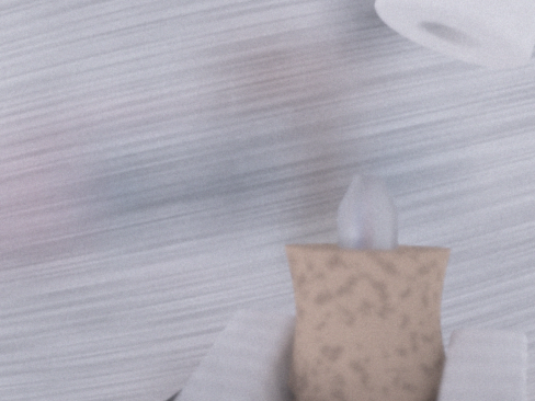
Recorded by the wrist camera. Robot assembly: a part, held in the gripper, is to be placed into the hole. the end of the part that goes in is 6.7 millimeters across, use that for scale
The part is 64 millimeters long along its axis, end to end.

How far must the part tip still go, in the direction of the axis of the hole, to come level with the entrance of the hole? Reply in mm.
17 mm
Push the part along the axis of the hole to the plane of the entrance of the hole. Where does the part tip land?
(421, 33)
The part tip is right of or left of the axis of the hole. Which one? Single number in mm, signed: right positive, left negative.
-3
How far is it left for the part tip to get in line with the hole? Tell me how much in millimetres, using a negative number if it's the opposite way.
-3
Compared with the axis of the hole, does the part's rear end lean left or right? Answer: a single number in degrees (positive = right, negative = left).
+18
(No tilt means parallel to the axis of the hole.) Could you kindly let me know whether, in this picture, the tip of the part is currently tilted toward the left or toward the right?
The tip is tilted toward the left.
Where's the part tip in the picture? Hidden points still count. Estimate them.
(368, 176)
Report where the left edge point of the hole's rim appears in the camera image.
(419, 25)
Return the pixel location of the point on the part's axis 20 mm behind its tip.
(369, 352)
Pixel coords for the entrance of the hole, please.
(449, 37)
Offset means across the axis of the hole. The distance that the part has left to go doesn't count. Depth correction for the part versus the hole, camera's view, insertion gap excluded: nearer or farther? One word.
nearer
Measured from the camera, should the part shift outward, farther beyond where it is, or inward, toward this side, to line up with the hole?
Inward
